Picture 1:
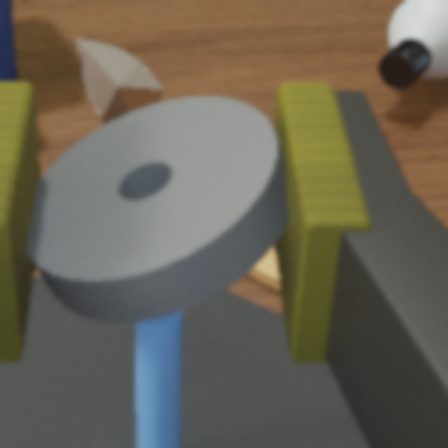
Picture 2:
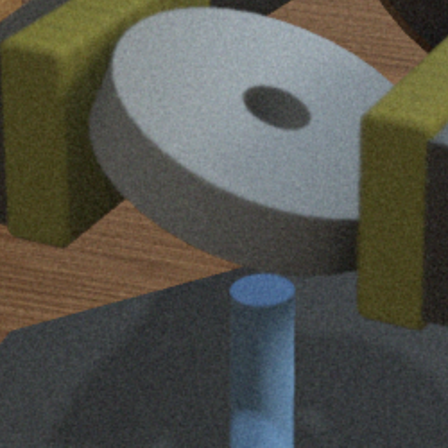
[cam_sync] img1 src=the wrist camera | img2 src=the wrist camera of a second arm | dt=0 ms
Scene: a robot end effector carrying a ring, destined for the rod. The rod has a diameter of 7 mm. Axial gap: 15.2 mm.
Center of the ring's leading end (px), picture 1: [167, 224]
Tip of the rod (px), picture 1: [159, 309]
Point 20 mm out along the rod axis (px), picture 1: [159, 198]
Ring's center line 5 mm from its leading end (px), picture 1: [153, 197]
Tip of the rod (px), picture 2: [262, 289]
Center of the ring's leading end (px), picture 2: [251, 165]
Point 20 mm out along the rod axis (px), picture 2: [263, 124]
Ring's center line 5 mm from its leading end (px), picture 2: [267, 129]
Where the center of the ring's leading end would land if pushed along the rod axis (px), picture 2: [251, 290]
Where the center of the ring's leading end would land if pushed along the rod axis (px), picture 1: [166, 306]

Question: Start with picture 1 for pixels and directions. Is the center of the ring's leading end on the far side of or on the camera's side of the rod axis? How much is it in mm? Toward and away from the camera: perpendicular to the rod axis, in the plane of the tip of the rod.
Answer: Far side, 0.7 mm

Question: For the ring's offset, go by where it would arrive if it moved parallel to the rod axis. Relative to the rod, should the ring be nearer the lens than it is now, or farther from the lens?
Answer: Nearer

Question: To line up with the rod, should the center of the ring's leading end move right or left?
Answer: Left

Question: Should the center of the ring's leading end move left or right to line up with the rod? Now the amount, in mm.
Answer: Left, 1.1 mm

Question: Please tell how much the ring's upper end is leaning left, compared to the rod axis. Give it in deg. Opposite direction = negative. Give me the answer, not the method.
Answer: 21.6

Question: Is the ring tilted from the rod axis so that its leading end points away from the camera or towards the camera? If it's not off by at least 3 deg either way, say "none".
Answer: none

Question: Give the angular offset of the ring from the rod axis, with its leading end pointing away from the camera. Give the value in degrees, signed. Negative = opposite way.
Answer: 1.2

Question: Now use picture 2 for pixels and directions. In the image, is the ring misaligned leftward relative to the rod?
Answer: Yes

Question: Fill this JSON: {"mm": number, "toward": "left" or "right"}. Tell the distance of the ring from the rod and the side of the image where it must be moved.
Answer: {"mm": 1.2, "toward": "right"}
